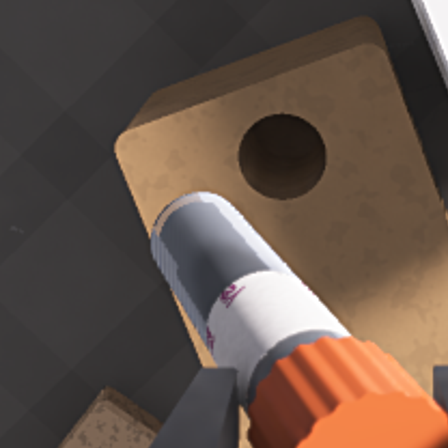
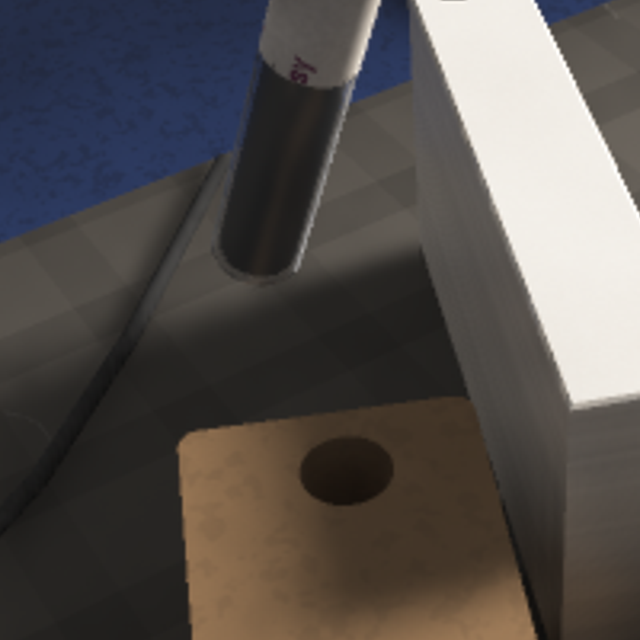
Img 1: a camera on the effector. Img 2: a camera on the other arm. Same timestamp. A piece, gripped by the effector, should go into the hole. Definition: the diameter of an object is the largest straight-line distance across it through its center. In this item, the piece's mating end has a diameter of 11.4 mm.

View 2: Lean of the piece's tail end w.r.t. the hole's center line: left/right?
right
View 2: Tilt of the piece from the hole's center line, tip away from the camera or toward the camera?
away
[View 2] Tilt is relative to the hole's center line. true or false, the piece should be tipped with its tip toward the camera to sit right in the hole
true
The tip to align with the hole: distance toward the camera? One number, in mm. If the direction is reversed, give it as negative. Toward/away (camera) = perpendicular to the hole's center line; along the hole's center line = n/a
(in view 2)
+2
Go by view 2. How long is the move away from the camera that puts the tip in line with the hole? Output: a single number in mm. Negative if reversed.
-2
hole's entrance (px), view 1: (282, 157)
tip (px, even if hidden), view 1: (195, 236)
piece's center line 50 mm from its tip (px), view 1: (316, 399)
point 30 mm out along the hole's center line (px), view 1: (273, 209)
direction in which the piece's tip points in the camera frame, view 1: [-0.32, -0.18, 0.93]
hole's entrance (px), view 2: (346, 470)
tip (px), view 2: (254, 255)
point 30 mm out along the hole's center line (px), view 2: (331, 308)
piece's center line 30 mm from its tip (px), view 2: (305, 69)
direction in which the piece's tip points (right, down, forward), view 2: [-0.25, 0.66, 0.71]
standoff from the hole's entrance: 38 mm
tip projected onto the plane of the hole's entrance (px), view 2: (282, 467)
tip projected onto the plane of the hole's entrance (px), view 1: (222, 163)
